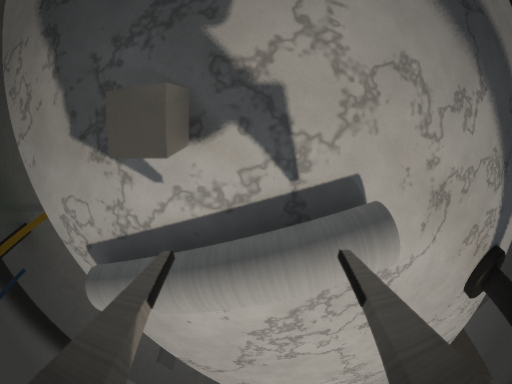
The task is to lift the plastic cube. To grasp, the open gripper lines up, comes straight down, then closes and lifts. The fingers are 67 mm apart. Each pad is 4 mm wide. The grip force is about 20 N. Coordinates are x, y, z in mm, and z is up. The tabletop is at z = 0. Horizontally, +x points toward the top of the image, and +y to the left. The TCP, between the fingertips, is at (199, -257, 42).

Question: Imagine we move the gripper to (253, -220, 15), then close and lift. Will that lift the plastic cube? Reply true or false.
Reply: true

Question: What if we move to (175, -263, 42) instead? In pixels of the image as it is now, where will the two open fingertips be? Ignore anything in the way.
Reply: (195, 293) and (336, 289)

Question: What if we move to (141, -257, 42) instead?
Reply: (198, 328) and (313, 327)

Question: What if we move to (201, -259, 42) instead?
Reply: (177, 251) and (343, 249)

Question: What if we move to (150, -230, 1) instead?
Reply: (171, 269) and (265, 273)

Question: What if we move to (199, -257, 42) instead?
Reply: (173, 254) and (336, 253)

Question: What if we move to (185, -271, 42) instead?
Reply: (211, 281) and (357, 274)
